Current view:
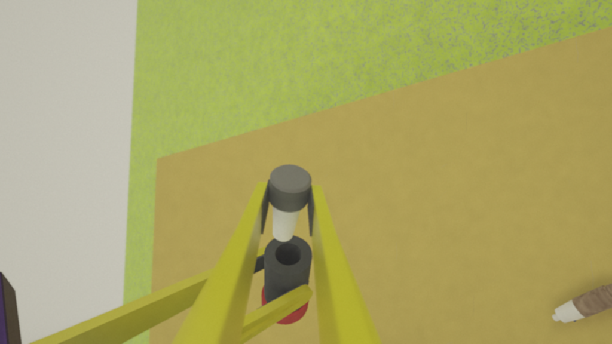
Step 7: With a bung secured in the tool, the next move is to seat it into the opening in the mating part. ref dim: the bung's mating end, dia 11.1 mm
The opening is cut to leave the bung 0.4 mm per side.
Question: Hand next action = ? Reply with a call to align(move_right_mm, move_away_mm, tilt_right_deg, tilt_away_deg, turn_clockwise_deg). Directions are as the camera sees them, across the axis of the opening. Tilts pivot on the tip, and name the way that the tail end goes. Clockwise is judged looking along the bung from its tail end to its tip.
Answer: align(2.9, -2.1, -4, 0, 0)
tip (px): (282, 233)
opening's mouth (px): (288, 253)
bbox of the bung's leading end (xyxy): [272, 225, 293, 241]
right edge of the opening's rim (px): (301, 254)
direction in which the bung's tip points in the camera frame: [-0.14, 0.75, 0.65]
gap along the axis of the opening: 12 mm
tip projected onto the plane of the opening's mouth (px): (282, 249)
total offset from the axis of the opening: 4 mm
